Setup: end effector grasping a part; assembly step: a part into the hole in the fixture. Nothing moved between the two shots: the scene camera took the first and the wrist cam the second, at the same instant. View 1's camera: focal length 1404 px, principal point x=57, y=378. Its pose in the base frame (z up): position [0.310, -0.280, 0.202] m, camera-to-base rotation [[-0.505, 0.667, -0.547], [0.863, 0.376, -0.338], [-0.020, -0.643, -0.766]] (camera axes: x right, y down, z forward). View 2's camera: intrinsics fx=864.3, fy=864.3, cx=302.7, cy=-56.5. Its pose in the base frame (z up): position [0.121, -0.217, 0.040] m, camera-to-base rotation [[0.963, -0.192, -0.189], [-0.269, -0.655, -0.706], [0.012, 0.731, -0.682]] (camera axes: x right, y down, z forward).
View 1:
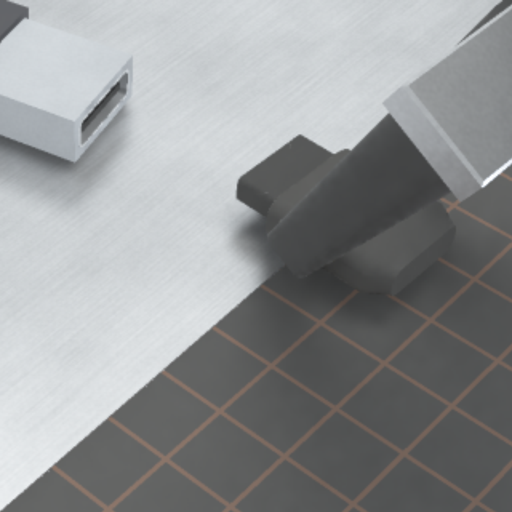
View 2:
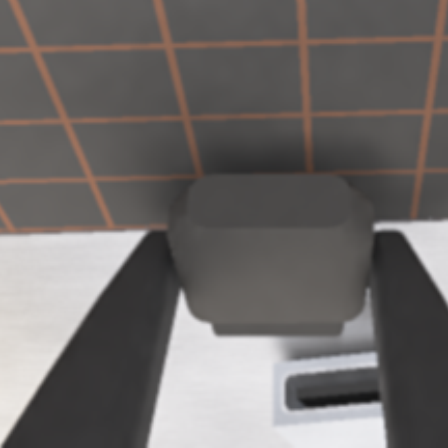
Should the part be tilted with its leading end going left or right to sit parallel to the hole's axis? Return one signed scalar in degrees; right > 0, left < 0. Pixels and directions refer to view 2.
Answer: 15

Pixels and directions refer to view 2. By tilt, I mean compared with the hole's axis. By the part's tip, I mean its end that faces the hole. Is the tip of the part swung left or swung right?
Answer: It's swung left.

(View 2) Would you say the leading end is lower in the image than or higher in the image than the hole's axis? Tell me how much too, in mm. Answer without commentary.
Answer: 0.2 mm lower

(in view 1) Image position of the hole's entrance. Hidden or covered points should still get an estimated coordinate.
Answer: x=104, y=108

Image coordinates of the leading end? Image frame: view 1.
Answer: x=268, y=166

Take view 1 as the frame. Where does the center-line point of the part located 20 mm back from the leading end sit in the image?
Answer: x=337, y=207

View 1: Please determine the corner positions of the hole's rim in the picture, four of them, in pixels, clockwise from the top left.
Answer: x=127, y=69, x=127, y=93, x=80, y=147, x=80, y=123

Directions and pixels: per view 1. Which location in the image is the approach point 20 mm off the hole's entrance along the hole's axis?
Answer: x=178, y=134

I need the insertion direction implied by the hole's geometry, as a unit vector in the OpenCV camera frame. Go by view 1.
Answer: [-0.86, -0.38, 0.34]

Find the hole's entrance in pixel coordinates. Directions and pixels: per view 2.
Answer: x=337, y=388

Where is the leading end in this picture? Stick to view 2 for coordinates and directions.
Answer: x=278, y=317

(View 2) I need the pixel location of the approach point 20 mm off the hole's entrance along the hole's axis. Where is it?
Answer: x=312, y=358

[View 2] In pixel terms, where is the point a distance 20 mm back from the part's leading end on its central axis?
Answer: x=274, y=270

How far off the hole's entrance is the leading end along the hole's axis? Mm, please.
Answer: 43.4 mm

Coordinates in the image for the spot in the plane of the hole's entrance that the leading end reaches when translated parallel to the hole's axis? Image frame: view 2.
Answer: x=337, y=389

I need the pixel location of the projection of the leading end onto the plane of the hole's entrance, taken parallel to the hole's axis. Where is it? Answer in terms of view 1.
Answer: x=104, y=107

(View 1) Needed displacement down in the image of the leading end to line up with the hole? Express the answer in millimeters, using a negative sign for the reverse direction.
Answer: 0.1
